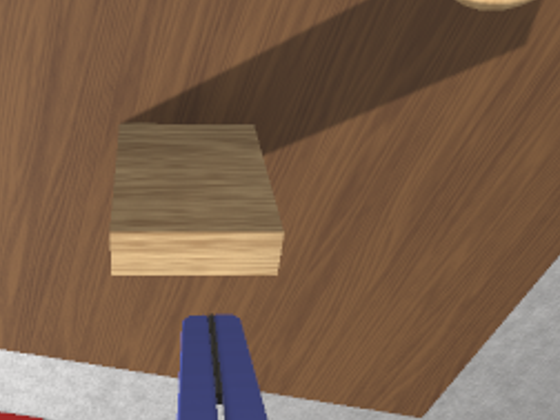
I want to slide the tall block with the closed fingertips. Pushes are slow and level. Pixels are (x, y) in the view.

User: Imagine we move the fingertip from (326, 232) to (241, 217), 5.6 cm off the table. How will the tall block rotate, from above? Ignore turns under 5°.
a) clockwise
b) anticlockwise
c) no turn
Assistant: c

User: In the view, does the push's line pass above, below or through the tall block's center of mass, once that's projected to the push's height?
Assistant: Through it

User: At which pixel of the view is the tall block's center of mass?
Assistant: (190, 191)

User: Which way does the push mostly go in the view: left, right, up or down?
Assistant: left
